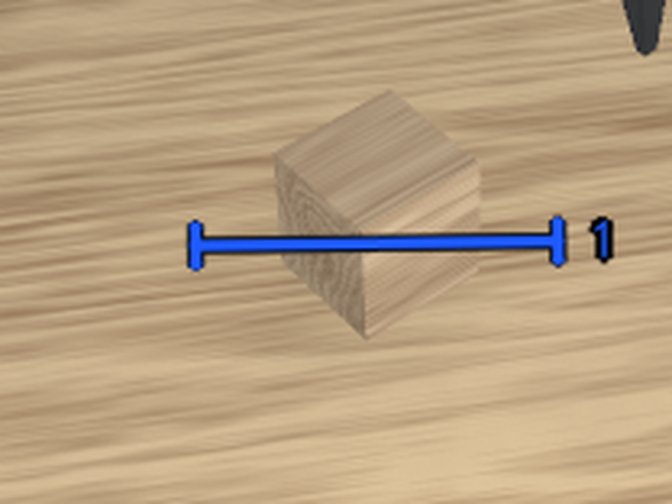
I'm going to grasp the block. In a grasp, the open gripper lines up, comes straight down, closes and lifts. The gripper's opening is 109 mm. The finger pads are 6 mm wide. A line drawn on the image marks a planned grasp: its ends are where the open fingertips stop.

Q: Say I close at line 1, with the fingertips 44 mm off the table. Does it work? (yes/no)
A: no
